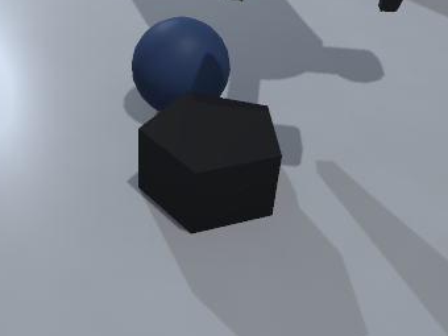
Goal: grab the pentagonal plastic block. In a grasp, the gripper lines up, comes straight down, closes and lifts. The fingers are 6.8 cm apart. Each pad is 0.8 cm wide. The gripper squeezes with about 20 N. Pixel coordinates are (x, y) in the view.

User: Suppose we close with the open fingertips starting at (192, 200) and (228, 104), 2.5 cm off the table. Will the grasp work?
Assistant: Yes.
